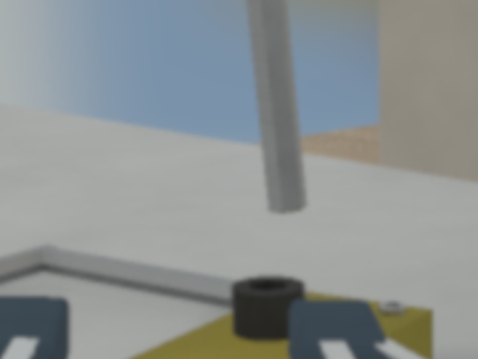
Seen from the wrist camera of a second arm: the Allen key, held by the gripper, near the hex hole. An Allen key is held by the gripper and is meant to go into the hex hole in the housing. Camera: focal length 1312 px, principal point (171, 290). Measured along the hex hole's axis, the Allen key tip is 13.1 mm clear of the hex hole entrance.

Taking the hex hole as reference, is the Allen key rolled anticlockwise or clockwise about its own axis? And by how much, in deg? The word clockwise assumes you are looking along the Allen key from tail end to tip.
Can't tell exactly from this view: somewhere between 20 degrees clockwise and 11 degrees anticlockwise. I'd look again from closer, or from another side.
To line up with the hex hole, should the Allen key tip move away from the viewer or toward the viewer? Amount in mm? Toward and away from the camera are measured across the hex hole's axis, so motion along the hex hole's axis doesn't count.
1.5 mm toward
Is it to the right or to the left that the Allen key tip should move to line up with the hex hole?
Left
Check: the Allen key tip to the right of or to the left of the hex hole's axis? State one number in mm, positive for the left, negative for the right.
-3.8
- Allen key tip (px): (288, 210)
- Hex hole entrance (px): (268, 285)
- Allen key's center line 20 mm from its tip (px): (276, 95)
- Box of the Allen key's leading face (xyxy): [272, 207, 304, 213]
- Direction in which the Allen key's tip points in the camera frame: [0.12, 0.97, 0.21]
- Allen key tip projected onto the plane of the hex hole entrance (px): (289, 282)
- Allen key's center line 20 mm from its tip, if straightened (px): (286, 95)
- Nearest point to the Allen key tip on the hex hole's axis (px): (266, 212)
